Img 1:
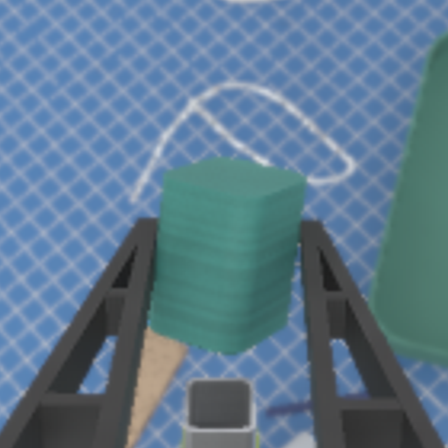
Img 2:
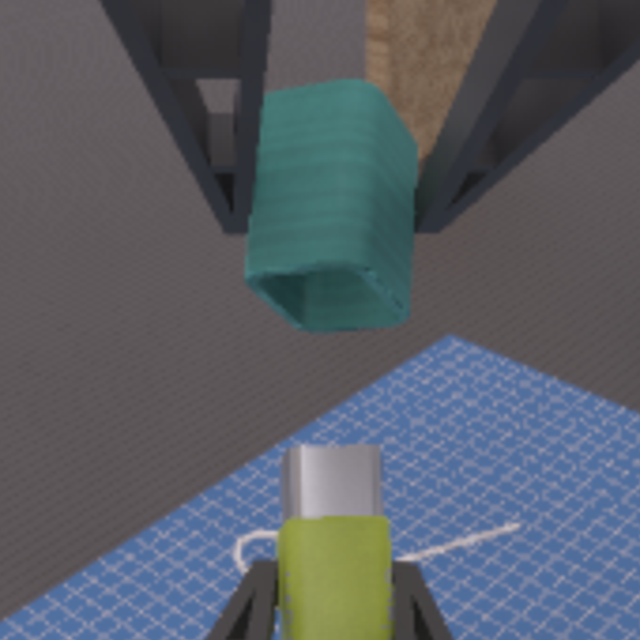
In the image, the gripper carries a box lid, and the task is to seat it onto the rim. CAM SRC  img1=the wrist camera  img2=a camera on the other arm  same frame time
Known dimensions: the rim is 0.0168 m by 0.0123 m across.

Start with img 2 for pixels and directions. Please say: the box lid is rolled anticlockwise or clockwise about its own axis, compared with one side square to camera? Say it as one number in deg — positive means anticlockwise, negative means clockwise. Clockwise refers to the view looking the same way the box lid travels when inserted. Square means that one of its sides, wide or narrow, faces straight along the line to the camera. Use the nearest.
-24
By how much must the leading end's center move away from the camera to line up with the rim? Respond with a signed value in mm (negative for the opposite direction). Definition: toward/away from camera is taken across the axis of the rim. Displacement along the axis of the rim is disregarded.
+6.8
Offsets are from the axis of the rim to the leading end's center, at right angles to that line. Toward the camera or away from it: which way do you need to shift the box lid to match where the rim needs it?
Away
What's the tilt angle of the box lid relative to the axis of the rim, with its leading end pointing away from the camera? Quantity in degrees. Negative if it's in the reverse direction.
-9
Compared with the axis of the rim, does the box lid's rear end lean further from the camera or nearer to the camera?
Further
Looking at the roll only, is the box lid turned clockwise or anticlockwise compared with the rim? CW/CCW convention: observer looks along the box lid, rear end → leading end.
Clockwise
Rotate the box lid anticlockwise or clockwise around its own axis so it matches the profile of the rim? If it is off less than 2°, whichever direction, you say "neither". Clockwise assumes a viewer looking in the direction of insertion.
Anticlockwise
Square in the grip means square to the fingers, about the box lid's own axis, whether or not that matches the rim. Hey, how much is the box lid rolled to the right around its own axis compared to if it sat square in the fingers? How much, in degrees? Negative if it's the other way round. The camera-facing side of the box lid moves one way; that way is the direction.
-27
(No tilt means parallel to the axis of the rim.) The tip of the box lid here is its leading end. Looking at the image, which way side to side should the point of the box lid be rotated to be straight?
Right
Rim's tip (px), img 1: [219, 403]
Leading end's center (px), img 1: [219, 325]
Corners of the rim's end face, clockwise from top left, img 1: [185, 377], [254, 377], [256, 431], [182, 431]
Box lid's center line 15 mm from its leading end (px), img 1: [229, 236]
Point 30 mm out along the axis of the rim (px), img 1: [219, 247]
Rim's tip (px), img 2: [328, 454]
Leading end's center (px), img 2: [328, 300]
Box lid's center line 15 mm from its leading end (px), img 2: [335, 195]
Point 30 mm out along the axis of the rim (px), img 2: [320, 236]
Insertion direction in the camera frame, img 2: [0.04, 1.00, -0.07]
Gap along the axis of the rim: 19.3 mm
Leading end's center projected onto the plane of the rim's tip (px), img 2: [334, 447]
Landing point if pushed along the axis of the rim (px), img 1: [219, 426]
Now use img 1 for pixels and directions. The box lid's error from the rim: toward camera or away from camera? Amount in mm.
Toward camera, 6.9 mm.
